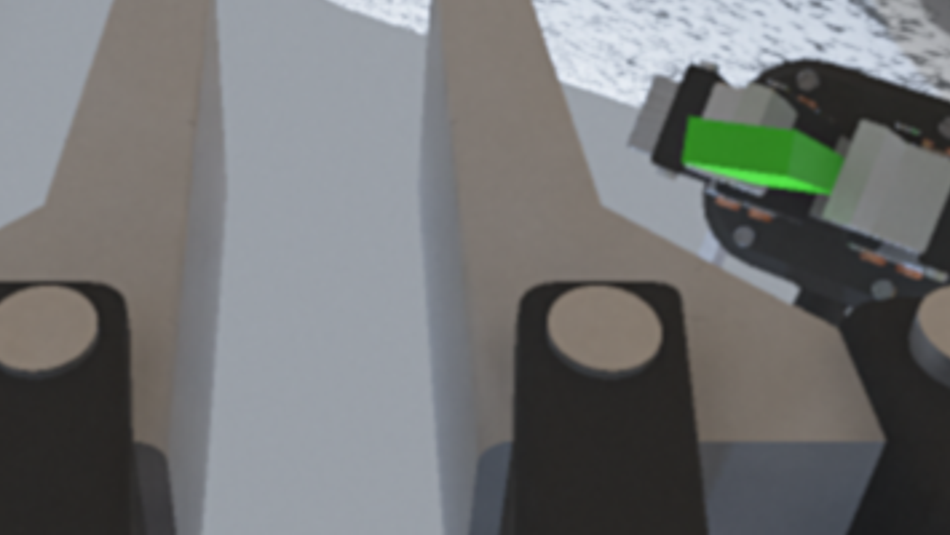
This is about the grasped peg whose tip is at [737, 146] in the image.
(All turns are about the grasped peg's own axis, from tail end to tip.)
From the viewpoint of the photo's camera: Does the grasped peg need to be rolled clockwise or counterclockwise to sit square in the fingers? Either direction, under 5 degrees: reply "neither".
Clockwise
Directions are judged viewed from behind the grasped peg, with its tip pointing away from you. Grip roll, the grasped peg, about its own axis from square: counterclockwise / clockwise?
Clockwise
